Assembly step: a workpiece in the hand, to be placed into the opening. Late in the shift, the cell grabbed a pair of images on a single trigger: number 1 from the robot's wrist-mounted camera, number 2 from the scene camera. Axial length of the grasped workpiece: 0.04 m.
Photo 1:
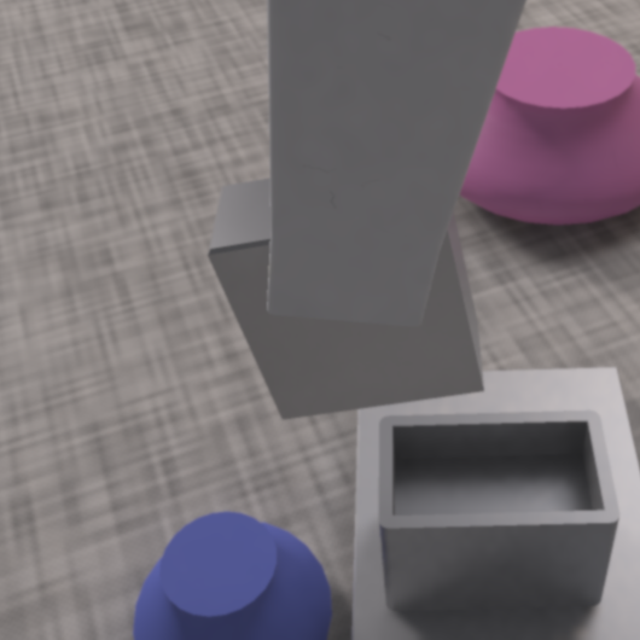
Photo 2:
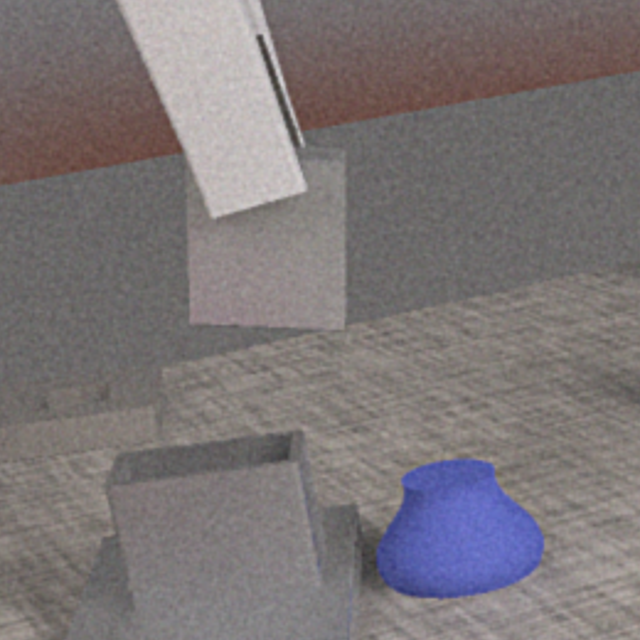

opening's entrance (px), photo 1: (494, 466)
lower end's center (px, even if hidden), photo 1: (382, 372)
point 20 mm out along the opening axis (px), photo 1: (497, 401)
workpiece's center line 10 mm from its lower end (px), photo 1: (370, 333)
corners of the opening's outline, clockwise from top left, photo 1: (392, 425), (587, 420), (604, 510), (392, 515)
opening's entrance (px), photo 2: (206, 457)
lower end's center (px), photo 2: (269, 320)
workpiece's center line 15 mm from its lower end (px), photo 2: (268, 257)
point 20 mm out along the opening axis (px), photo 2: (189, 377)
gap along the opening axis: 30.9 mm
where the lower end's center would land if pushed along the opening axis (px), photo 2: (293, 444)
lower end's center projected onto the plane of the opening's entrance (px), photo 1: (389, 475)
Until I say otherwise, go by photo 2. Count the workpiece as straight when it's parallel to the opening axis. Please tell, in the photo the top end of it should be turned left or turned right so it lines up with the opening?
left
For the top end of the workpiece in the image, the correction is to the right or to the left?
left
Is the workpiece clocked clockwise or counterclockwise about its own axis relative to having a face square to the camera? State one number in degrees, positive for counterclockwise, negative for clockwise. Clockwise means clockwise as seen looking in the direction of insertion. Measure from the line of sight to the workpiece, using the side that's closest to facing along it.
-3
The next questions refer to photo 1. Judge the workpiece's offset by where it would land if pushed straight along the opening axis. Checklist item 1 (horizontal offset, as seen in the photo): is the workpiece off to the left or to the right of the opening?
Left
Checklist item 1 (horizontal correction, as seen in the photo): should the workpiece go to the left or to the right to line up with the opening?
Right
